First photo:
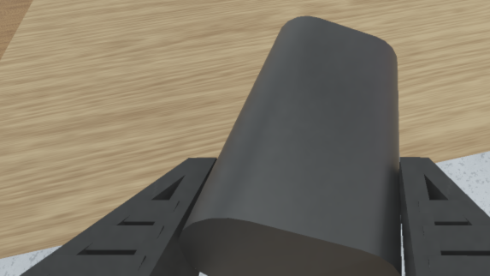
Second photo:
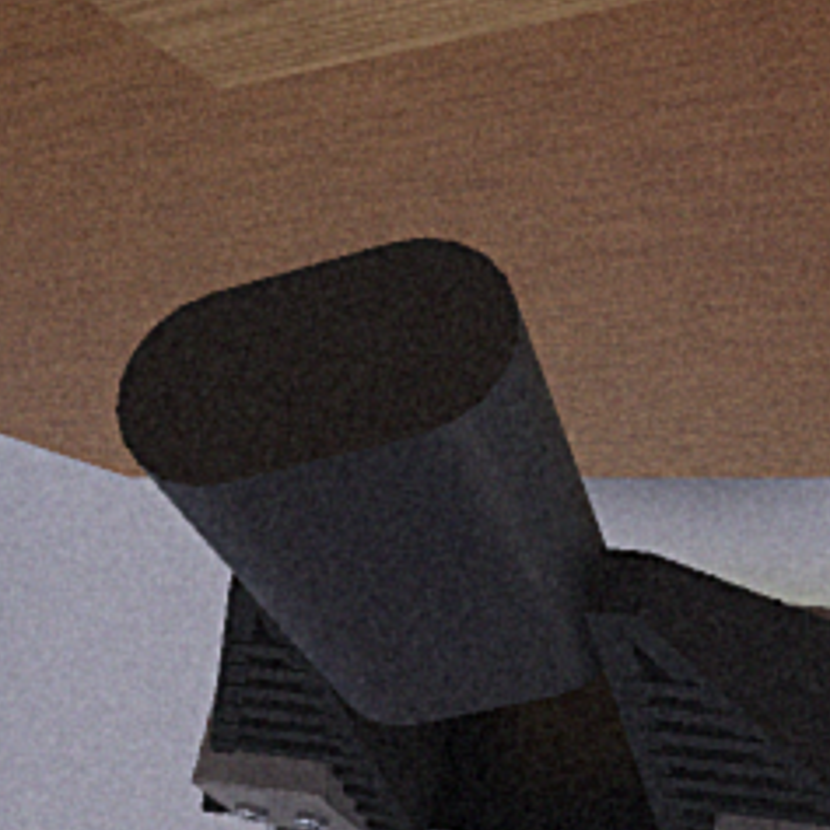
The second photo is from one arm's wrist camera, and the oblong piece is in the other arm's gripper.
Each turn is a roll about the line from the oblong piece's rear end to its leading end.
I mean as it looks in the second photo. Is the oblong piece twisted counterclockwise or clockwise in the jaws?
Counterclockwise

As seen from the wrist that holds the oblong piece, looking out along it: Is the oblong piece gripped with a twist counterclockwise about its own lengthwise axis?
No

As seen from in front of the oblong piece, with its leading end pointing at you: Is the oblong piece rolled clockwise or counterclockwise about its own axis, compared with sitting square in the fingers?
Counterclockwise
